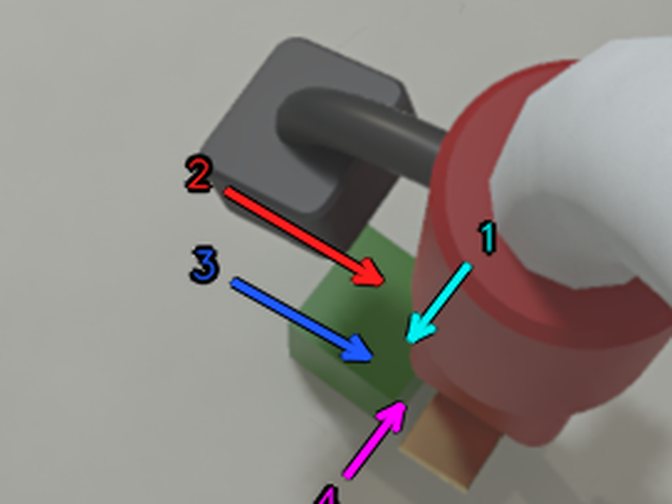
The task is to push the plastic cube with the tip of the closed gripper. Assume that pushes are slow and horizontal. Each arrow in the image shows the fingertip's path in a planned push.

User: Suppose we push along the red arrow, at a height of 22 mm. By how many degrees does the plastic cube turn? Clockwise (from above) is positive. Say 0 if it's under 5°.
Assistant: 19
